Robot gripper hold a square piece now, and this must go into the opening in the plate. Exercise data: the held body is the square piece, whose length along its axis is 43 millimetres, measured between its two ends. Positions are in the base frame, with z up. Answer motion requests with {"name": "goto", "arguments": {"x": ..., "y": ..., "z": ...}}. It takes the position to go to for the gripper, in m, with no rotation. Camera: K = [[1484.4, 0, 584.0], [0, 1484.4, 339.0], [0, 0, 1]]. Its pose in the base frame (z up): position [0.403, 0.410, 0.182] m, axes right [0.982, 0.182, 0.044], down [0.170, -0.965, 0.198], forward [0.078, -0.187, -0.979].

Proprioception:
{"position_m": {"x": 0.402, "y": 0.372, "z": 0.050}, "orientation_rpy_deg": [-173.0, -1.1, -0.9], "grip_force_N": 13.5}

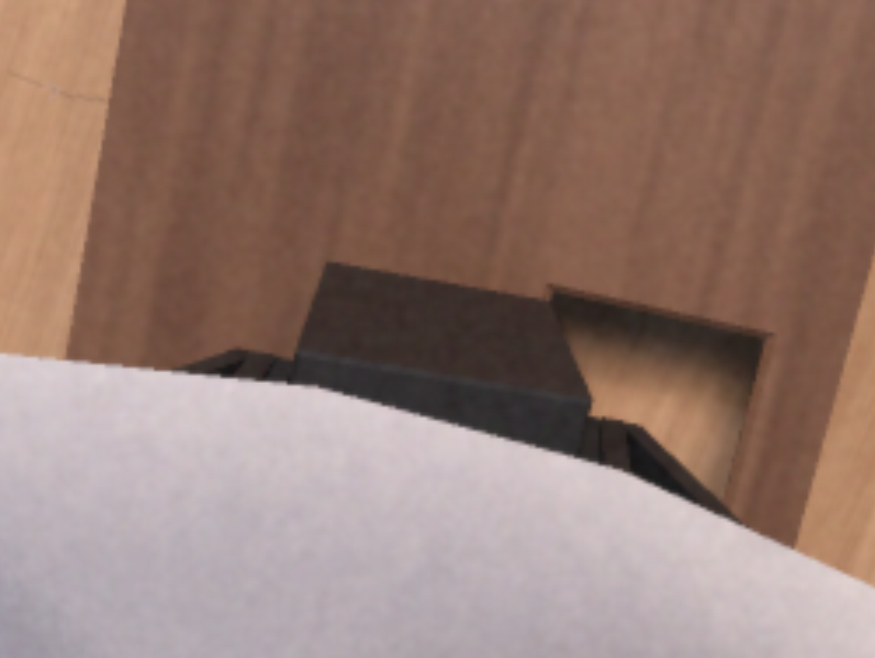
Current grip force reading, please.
13.5 N

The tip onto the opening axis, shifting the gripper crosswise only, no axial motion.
{"name": "goto", "arguments": {"x": 0.427, "y": 0.371, "z": 0.050}}
